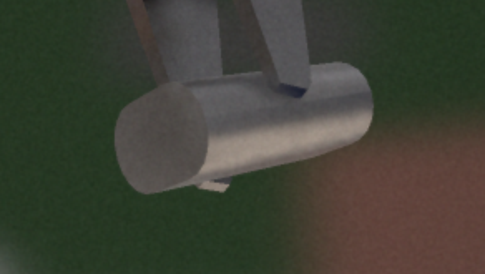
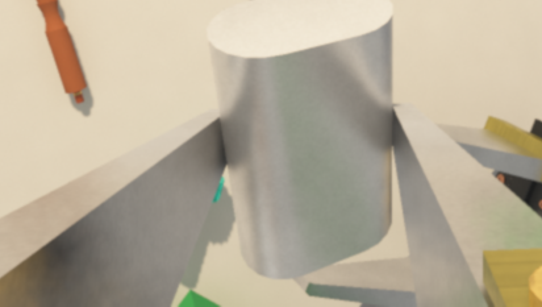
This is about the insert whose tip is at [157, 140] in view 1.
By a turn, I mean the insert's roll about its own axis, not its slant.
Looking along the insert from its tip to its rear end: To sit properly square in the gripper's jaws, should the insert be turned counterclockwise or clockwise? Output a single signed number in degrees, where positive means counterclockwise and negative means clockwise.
23

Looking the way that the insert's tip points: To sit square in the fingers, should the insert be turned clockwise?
yes

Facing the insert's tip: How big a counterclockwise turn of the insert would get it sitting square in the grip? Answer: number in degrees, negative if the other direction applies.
23
